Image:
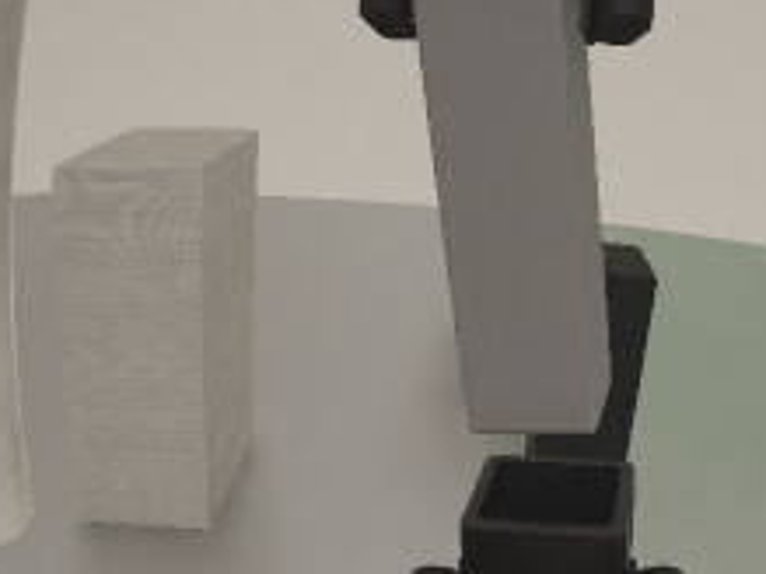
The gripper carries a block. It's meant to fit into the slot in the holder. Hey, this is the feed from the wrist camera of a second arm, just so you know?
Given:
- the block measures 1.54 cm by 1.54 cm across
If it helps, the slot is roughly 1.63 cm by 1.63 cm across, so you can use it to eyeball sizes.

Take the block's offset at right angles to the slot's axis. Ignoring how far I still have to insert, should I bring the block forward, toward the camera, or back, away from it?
I should bring it forward.

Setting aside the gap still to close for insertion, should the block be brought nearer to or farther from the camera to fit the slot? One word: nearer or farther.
nearer

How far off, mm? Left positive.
1.1 mm

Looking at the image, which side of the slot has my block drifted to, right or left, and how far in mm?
Left, 1.1 mm

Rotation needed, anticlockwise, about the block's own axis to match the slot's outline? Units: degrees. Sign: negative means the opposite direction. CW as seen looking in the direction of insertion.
3

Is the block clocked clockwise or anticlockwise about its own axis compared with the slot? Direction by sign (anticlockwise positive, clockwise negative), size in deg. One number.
-3

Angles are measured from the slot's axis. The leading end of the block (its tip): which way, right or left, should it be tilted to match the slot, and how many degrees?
Left, 5°

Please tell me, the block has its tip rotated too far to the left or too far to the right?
Too far to the right.

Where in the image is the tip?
x=543, y=407

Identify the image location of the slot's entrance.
x=552, y=490

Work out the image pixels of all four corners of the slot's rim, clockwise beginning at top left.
x=498, y=459, x=621, y=466, x=612, y=526, x=475, y=518

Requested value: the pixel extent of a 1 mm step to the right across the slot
8.0

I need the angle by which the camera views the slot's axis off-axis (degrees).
63°

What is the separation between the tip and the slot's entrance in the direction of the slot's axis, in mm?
9.7 mm

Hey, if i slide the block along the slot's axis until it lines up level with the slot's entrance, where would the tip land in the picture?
x=543, y=477
